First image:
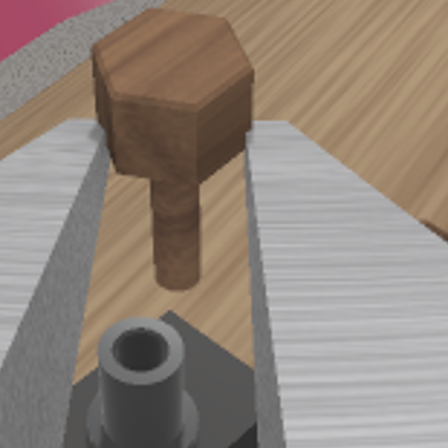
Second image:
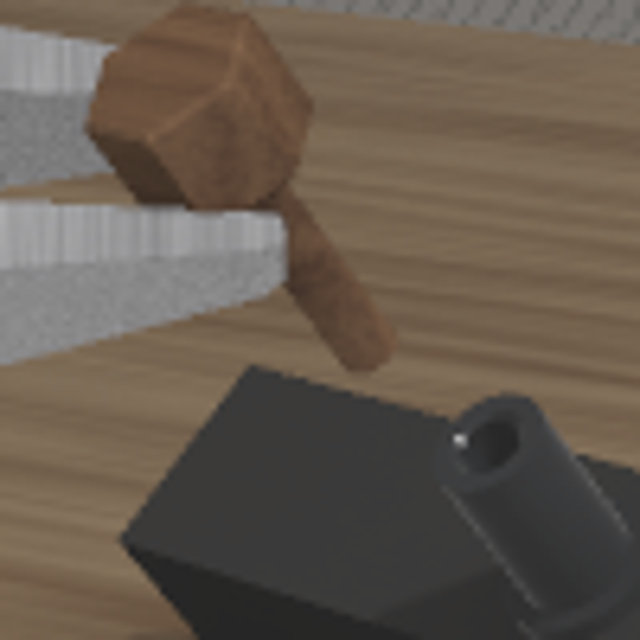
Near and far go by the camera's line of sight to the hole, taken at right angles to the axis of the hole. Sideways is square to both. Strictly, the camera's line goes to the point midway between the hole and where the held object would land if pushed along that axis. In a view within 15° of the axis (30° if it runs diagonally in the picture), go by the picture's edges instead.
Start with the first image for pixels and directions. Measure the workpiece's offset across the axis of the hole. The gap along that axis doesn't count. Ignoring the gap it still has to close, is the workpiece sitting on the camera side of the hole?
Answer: Yes
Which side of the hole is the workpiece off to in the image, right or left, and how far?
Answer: Right, 4.3 mm
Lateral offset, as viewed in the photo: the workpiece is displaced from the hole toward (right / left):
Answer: Right
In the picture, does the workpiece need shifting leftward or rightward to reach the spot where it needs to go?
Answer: It needs shifting leftward.
